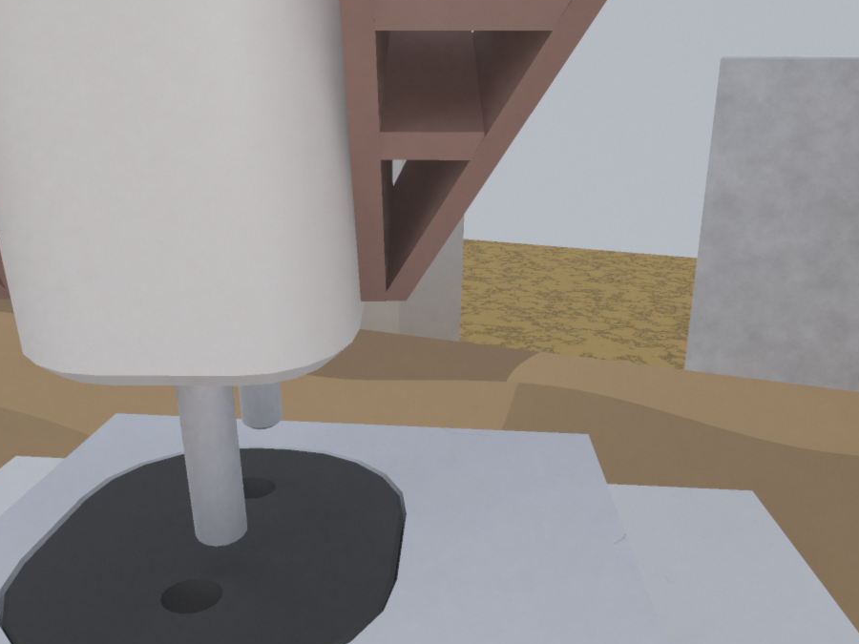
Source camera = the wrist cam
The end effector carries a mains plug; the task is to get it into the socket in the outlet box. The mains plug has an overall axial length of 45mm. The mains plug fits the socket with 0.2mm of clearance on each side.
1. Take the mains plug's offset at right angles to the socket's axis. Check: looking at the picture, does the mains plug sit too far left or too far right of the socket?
Too far right
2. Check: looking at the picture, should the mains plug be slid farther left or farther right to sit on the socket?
Farther left
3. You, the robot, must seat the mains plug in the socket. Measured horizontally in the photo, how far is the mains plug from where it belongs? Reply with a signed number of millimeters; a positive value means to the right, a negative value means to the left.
+2.0 mm
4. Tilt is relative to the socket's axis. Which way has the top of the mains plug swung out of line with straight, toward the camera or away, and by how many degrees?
Toward the camera, 8°
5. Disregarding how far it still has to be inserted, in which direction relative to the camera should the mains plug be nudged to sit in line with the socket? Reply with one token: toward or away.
toward
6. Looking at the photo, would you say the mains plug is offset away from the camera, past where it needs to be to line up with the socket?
Yes
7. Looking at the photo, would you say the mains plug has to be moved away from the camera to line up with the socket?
No
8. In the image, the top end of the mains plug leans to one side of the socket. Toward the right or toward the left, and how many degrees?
Toward the left, 3°
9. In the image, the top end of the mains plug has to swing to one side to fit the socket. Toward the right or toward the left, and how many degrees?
Toward the right, 3°
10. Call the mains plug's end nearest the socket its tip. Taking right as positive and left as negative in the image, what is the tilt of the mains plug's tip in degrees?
3°
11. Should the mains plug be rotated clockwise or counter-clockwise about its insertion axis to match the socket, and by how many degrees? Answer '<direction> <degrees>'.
clockwise 3
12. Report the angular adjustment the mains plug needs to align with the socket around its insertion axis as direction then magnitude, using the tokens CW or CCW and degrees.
CW 3
